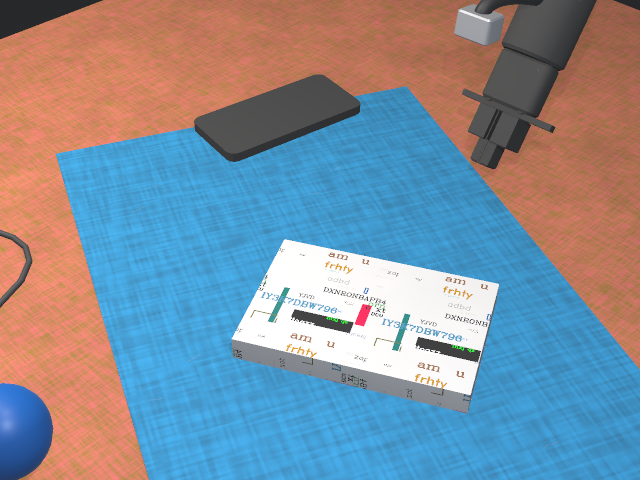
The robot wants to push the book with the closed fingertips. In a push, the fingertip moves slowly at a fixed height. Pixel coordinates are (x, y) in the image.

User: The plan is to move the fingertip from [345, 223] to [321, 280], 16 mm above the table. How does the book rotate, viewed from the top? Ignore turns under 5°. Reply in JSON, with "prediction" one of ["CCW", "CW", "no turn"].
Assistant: {"prediction": "CCW"}
